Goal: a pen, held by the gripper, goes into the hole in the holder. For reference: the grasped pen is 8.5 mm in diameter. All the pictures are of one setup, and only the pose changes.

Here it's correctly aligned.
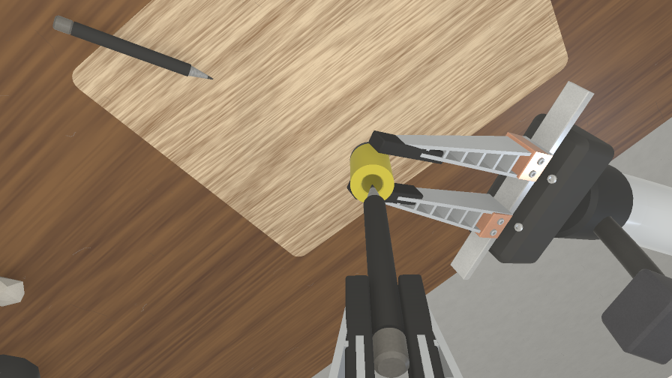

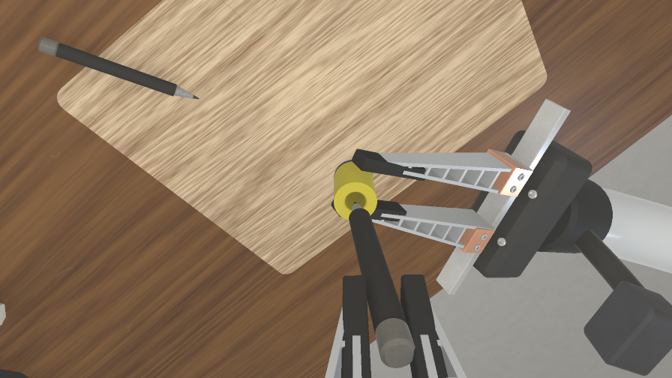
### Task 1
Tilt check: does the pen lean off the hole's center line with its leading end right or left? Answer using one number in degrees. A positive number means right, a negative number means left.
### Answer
-4
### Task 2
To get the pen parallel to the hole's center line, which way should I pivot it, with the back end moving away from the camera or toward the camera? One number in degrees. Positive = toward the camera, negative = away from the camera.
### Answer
-4
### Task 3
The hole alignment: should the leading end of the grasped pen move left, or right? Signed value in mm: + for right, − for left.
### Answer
0.2
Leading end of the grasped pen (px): (355, 202)
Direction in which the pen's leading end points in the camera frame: [-0.08, -0.34, 0.94]

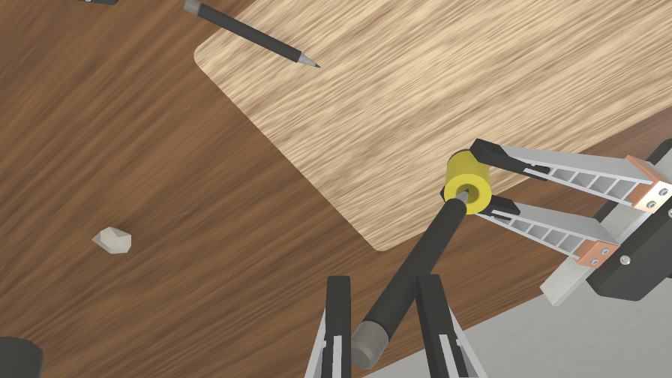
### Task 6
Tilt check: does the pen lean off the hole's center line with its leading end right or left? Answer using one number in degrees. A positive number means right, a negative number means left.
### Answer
15
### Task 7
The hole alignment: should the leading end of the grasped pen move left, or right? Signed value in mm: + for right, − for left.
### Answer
-0.2
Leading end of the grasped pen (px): (467, 189)
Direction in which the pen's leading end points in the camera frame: [0.48, -0.42, 0.77]

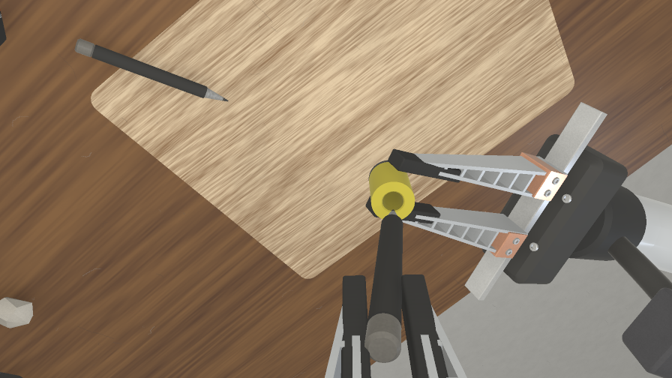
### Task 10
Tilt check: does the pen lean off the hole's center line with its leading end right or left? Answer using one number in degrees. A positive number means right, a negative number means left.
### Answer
5
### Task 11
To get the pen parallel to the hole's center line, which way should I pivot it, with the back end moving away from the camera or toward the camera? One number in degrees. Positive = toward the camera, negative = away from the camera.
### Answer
-8
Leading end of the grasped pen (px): (393, 210)
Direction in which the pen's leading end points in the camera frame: [0.13, -0.29, 0.95]

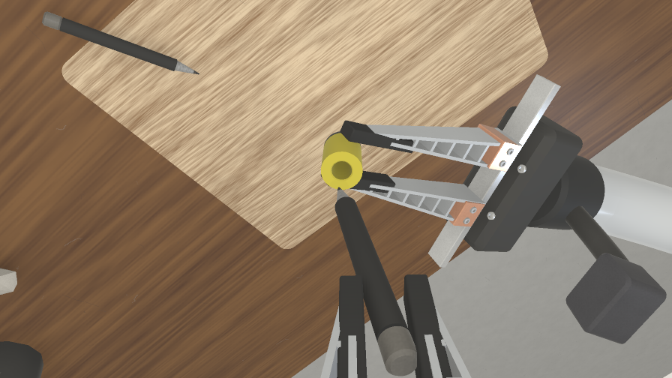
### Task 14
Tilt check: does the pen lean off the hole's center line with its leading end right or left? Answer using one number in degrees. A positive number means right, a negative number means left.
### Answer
-10
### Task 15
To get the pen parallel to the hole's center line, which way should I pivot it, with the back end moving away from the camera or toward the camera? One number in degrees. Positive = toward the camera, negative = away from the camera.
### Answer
-1
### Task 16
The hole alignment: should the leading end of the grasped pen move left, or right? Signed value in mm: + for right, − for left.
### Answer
1.0
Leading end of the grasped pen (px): (338, 187)
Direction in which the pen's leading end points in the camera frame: [-0.16, -0.43, 0.89]

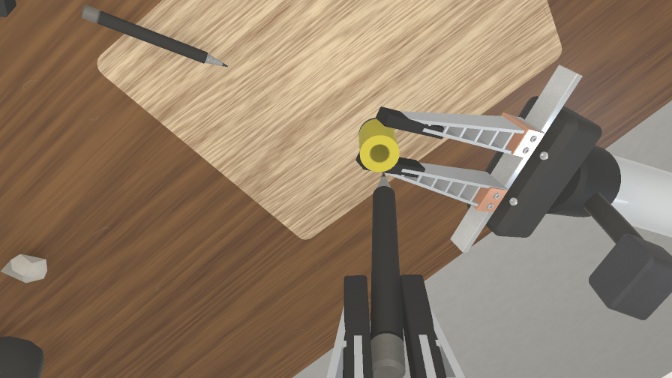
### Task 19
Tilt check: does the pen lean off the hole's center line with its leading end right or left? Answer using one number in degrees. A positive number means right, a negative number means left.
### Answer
4
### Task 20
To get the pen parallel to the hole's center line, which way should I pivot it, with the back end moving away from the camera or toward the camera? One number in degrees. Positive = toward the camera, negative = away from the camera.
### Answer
4
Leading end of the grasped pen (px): (383, 174)
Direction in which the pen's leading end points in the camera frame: [0.07, -0.52, 0.85]
